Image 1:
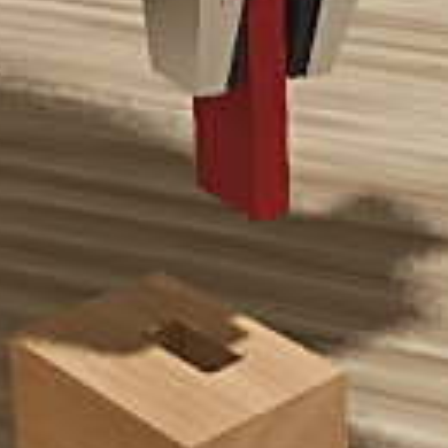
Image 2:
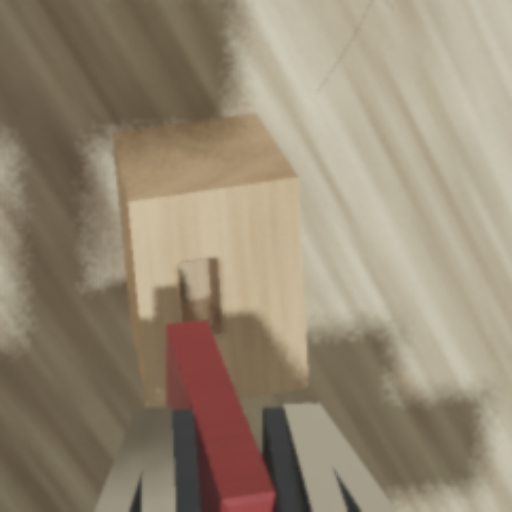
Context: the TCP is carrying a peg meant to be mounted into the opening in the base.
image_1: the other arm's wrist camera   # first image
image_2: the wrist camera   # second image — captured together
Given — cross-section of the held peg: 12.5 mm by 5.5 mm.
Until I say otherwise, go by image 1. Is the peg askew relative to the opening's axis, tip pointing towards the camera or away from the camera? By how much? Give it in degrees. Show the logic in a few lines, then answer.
If it were straight, the peg would be seen about 63° from end-on
It's seen about 61° from end-on
Its rear end leans 63 - 61 = 2° towards the camera, so its tip points away from the camera
=> Away, 2°
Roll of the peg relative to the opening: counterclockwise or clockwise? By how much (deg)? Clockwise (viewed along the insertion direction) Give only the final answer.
Clockwise, 5°
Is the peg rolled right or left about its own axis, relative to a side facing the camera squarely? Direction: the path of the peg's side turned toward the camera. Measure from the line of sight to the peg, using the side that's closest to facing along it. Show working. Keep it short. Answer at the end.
Across its tip, its midline runs from (228, 205) to (257, 194)
Square to the camera, that would run from (224, 200) to (261, 199)
So it's rolled about 36° right
=> Right
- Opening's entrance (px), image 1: (193, 344)
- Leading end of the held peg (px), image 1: (243, 200)
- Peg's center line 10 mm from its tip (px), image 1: (240, 128)
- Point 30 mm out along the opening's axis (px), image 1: (183, 132)
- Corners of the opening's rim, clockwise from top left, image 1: (142, 333), (178, 317), (246, 354), (208, 372)
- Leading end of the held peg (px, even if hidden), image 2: (186, 363)
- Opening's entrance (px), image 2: (201, 301)
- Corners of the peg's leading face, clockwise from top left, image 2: (168, 324), (203, 320), (203, 401), (168, 405)
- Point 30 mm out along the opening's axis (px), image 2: (245, 435)
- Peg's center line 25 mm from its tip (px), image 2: (231, 501)
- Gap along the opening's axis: 20.4 mm
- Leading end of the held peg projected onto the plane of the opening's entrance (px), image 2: (163, 280)
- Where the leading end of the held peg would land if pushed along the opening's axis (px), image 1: (248, 342)
